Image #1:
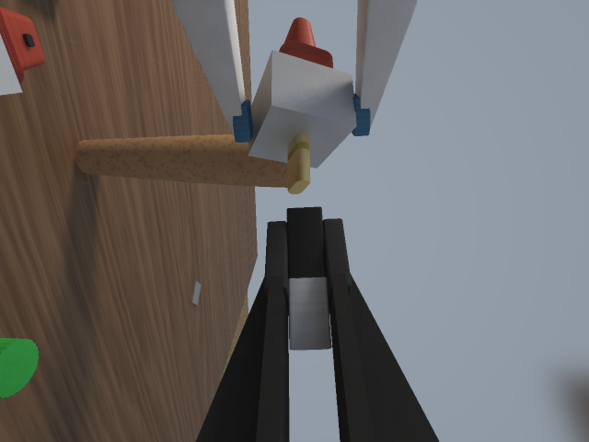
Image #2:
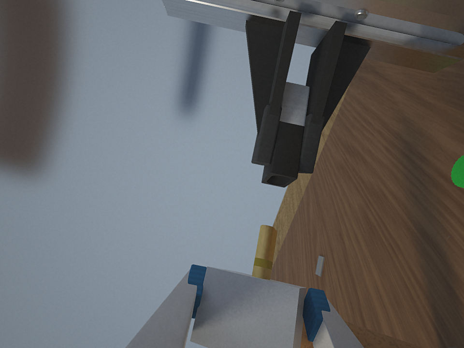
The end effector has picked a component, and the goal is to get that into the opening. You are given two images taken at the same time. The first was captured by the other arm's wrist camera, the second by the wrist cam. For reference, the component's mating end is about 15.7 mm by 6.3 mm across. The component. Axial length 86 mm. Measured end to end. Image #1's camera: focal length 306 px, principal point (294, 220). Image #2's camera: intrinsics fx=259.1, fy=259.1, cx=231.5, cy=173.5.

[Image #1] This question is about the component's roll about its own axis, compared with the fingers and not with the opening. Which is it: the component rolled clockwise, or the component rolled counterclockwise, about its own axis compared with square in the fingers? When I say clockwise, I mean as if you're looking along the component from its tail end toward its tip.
Counterclockwise

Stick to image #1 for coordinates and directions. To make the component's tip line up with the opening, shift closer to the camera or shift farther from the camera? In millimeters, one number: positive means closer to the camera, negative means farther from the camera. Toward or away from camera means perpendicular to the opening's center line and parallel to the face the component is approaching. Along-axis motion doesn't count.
12

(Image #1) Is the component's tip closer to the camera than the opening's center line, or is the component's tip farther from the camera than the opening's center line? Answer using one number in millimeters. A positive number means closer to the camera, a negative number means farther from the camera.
-12

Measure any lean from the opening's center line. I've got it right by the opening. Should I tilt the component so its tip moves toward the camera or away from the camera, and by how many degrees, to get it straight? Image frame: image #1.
Tip toward the camera, 5°

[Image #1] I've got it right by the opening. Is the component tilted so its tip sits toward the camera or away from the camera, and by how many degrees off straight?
Tip away from the camera, 5°

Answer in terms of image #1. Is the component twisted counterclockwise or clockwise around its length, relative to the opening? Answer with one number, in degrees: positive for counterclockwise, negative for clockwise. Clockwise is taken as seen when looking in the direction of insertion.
24

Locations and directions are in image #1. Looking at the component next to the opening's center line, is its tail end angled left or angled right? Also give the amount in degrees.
Right, 1°
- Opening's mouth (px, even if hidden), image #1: (304, 220)
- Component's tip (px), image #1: (298, 187)
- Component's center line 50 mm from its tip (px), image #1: (297, 92)
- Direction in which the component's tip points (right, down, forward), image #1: [0.01, 0.95, -0.32]
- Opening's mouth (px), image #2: (277, 180)
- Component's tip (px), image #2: (269, 228)
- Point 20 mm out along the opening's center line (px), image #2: (271, 224)
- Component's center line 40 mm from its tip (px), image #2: (254, 320)
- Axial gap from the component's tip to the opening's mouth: 21 mm
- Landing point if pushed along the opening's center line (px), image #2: (275, 186)
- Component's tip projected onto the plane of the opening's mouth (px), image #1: (300, 232)

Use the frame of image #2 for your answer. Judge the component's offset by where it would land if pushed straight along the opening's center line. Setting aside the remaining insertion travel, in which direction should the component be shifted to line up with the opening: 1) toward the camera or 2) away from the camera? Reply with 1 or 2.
1

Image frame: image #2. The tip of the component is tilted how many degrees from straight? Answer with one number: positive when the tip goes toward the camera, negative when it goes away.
-5°

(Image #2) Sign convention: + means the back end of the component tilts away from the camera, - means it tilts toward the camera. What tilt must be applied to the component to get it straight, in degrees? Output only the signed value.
+5
